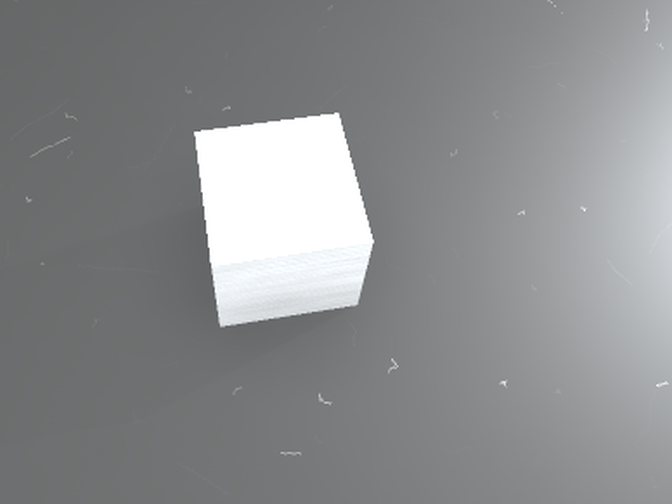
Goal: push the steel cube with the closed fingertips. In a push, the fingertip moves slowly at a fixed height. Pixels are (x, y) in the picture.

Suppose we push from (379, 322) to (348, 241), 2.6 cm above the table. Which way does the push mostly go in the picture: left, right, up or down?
up

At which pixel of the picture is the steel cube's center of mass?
(278, 221)

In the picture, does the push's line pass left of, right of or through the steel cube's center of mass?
Right of it

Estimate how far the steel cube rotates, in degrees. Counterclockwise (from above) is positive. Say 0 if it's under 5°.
26
